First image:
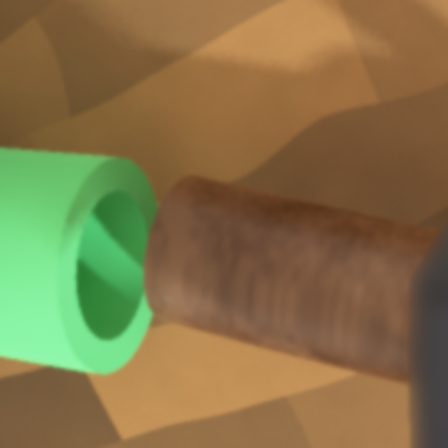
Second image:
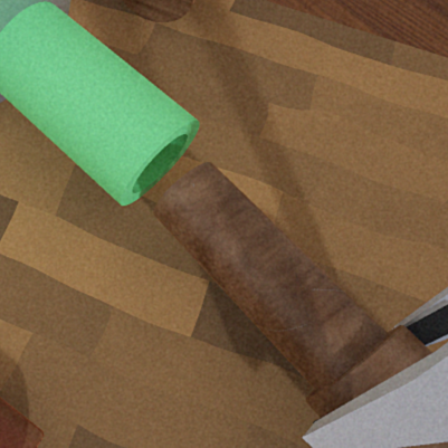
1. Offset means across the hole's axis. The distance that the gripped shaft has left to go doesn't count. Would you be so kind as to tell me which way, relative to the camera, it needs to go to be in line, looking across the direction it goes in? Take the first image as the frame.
Toward the camera
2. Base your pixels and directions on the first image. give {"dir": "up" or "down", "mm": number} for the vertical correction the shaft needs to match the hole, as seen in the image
{"dir": "down", "mm": 5}
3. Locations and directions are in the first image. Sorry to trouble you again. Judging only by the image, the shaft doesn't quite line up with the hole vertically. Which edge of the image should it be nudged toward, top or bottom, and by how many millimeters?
Bottom, 5 mm
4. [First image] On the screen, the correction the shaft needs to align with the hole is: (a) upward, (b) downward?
(b) downward
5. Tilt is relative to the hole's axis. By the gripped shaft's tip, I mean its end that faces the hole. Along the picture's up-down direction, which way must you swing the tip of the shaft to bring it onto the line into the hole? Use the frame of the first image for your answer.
Downward
